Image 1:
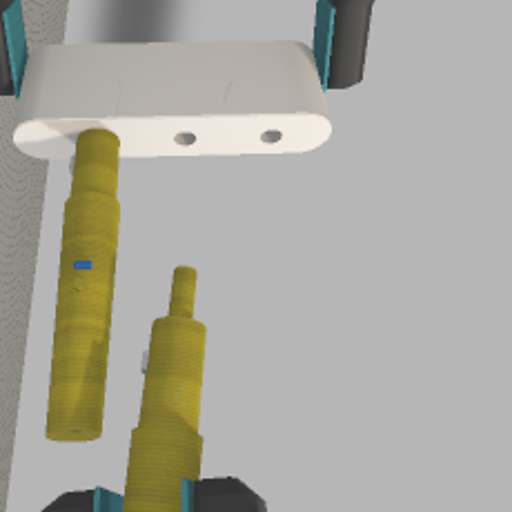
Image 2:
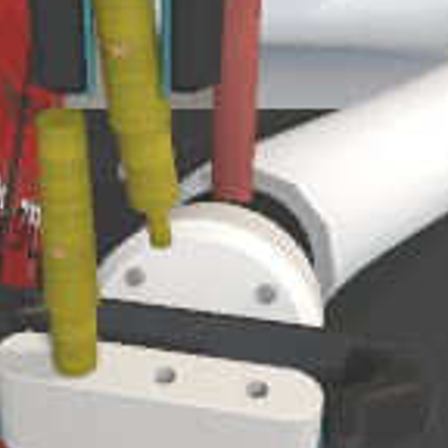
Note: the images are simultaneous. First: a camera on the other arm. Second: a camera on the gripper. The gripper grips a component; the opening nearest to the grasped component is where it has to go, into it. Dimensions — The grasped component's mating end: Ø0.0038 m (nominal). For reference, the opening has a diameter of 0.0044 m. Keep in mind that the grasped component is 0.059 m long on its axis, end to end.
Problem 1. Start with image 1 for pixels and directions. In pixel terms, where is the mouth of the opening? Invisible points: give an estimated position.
(185, 138)
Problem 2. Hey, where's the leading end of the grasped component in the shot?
(185, 270)
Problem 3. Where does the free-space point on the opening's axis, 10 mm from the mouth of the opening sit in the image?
(186, 182)
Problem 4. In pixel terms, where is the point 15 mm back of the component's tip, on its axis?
(174, 369)
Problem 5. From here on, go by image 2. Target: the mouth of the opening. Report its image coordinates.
(164, 375)
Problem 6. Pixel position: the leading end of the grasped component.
(161, 243)
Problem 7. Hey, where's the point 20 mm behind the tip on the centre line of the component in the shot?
(144, 138)
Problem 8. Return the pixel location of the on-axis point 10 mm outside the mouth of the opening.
(164, 333)
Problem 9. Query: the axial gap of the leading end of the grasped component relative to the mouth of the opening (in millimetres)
28.0
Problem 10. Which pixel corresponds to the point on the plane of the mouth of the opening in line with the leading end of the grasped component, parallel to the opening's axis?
(161, 368)
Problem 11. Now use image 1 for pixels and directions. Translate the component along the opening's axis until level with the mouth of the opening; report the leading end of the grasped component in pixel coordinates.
(180, 133)
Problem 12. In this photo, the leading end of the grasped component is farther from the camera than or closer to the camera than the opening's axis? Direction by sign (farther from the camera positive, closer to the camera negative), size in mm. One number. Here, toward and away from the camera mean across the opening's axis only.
-1.6
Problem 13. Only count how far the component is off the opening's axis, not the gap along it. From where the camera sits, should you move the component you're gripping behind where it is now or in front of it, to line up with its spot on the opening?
Behind
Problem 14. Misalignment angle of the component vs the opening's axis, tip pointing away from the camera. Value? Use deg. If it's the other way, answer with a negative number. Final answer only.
-1
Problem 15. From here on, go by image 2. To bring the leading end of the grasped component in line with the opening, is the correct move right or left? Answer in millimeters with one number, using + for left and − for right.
-0.5
